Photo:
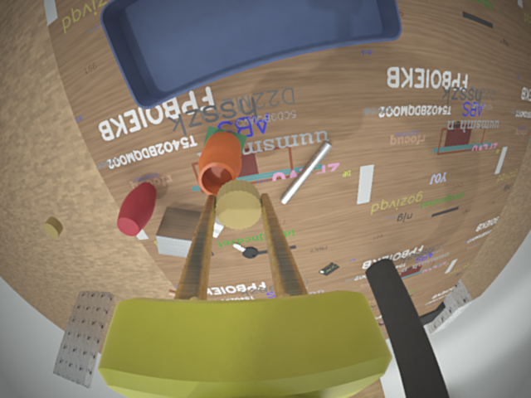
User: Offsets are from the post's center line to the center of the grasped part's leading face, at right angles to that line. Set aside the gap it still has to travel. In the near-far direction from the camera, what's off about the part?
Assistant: It's too far from the camera.
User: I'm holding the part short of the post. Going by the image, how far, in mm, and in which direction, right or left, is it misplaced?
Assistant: 18.4 mm, right
